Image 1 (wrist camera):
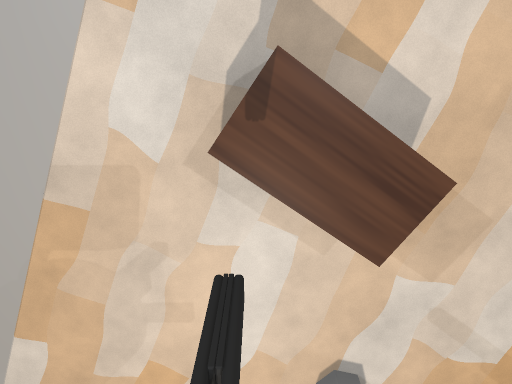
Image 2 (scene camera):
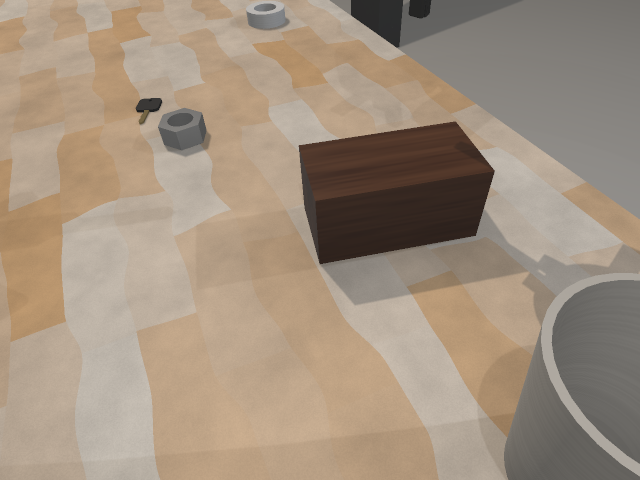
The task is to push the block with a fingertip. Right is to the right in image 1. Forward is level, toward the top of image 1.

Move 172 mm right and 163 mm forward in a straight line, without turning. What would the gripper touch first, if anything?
Nothing
